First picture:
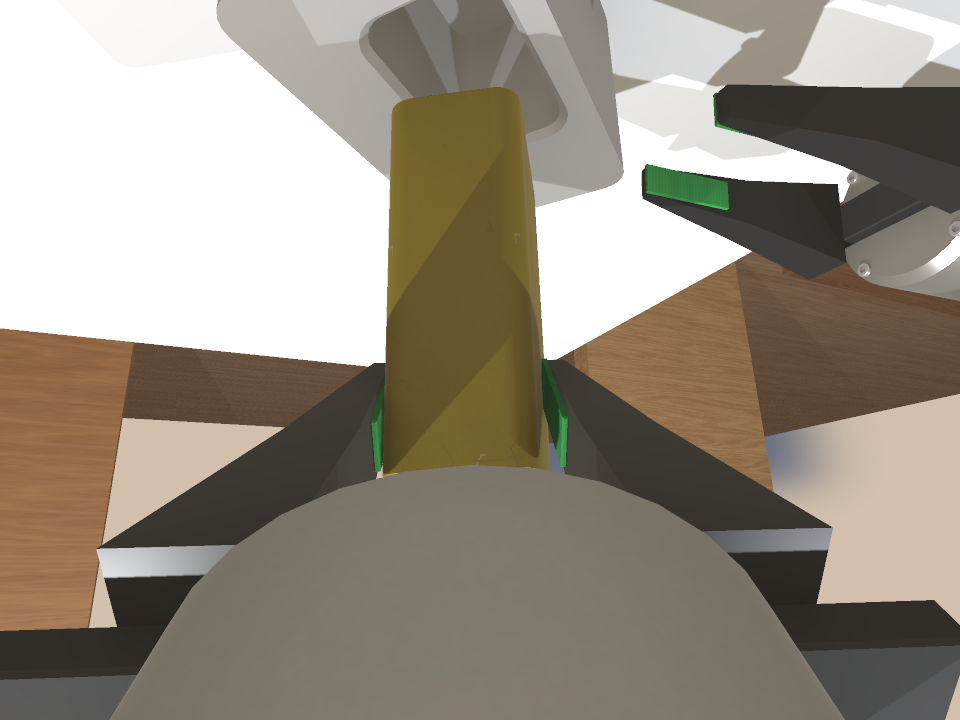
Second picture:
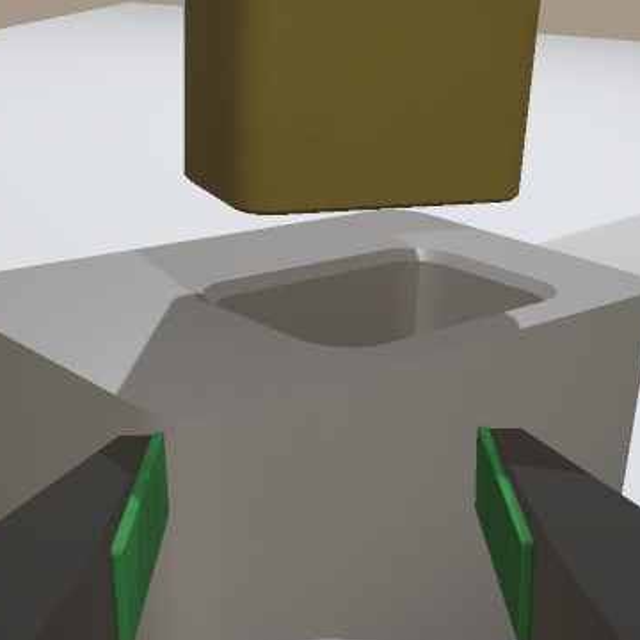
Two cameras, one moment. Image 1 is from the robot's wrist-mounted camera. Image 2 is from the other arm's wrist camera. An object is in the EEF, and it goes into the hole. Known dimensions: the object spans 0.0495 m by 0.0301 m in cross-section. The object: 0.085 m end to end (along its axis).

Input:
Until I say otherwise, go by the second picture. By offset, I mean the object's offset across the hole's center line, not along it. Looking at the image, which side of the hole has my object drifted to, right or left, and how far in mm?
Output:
Left, 6.7 mm
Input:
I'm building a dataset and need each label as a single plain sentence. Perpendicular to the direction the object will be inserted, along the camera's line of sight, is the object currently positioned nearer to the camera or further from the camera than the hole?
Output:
It is positioned nearer to the camera.
